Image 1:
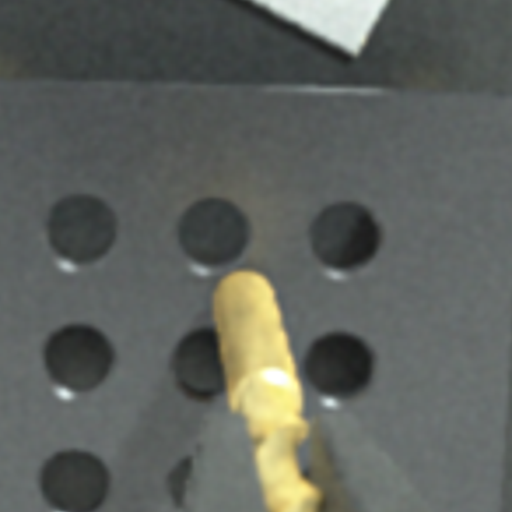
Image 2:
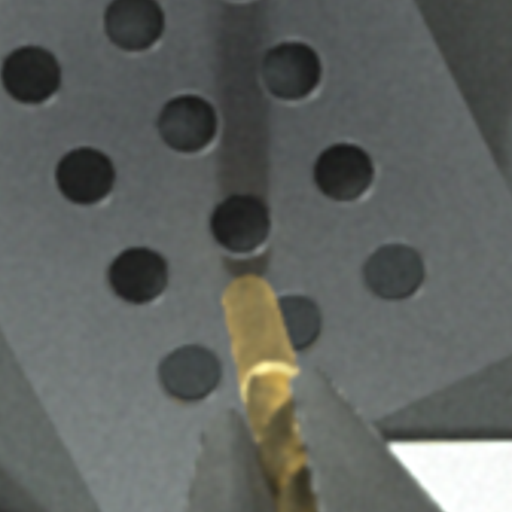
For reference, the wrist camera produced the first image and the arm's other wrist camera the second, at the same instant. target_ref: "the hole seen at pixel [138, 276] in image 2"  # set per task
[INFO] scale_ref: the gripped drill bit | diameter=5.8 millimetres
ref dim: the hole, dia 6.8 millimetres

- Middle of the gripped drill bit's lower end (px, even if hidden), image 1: [243, 299]
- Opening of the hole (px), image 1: [339, 369]
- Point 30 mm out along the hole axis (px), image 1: [382, 484]
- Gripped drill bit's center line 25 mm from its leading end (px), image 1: [261, 384]
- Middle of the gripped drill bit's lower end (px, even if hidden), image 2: [248, 299]
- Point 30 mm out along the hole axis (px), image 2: [140, 363]
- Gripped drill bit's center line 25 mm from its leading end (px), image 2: [268, 373]
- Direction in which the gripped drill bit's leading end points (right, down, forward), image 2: [0.00, -0.16, 0.99]
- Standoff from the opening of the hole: 2.2 mm
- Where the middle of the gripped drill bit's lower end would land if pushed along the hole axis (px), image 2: [247, 293]
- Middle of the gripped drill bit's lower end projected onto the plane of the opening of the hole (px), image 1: [241, 292]
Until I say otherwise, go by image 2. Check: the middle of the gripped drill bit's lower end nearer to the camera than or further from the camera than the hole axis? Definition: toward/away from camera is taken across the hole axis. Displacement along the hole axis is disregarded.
Further
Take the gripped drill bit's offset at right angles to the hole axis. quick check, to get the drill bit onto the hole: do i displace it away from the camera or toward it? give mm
toward the camera, 3.5 mm
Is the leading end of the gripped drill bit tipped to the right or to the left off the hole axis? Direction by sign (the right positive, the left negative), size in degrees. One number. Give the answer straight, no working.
-1
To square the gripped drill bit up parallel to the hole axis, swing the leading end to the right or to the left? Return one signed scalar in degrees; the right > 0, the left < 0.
1
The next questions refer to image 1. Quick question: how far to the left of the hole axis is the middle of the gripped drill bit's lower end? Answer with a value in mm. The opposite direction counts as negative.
6.9
